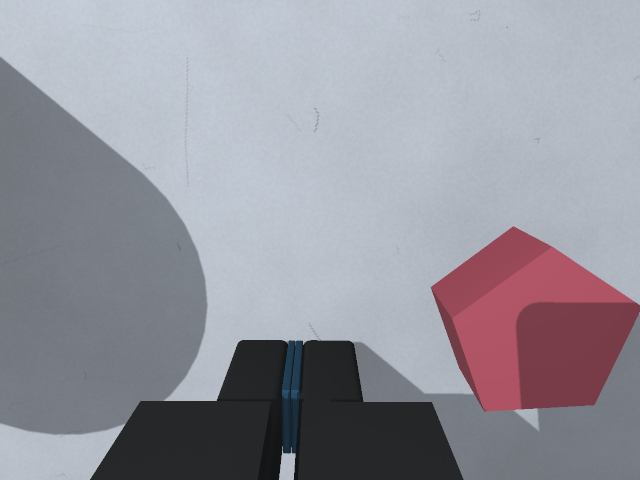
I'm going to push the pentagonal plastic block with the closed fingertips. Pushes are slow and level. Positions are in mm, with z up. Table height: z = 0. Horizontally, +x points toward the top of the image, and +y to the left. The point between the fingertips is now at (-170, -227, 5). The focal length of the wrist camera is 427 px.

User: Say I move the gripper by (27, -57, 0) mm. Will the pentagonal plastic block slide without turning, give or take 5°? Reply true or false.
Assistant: false

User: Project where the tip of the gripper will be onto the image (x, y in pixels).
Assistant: (530, 267)

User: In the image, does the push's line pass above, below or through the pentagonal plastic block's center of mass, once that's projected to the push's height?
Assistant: Above it

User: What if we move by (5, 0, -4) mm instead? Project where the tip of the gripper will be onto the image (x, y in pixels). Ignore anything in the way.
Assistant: (296, 341)
